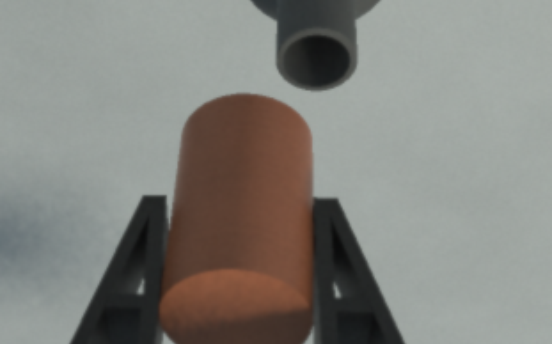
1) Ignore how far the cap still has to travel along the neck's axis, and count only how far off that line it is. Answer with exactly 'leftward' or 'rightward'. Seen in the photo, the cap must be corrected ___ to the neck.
rightward
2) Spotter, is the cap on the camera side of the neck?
No
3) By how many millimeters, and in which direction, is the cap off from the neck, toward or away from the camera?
6.3 mm away from the camera
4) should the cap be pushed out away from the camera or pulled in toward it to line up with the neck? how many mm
pulled in toward the camera, 6.3 mm
